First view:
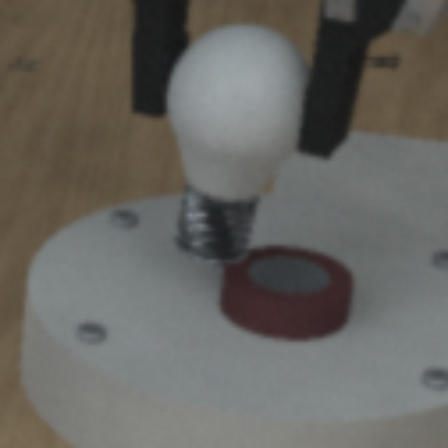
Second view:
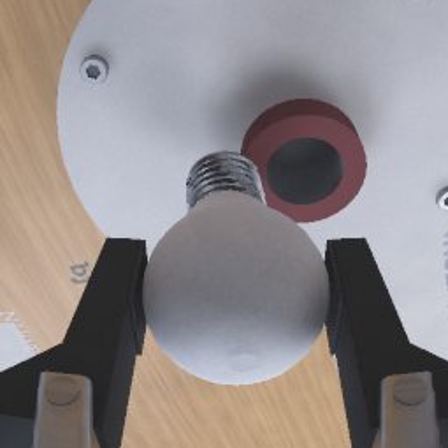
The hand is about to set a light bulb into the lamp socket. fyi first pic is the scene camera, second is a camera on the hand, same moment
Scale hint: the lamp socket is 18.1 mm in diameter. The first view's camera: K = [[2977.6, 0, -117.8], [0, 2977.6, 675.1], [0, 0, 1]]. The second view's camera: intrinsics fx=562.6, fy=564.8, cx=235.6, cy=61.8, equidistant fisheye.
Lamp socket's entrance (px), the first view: [289, 275]
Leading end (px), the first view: [210, 249]
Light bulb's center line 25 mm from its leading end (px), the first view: [231, 148]
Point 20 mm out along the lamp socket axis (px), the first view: [300, 192]
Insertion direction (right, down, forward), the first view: [-0.05, 0.82, 0.56]
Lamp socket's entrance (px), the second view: [304, 172]
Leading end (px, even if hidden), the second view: [223, 181]
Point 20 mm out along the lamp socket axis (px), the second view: [315, 224]
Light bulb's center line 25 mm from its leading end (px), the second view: [231, 251]
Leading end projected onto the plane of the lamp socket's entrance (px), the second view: [223, 177]
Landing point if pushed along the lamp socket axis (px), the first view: [209, 256]
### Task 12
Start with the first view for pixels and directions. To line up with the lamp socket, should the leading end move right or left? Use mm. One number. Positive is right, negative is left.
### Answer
+18
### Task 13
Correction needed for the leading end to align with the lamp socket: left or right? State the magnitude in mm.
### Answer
18 mm right
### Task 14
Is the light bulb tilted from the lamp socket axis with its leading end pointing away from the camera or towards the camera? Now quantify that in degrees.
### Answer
1 degree away
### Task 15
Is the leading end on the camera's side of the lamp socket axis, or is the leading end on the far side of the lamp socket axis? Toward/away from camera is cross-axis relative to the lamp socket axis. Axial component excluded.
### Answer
Far side
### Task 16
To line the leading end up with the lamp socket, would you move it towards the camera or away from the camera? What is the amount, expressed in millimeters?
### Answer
4 mm towards
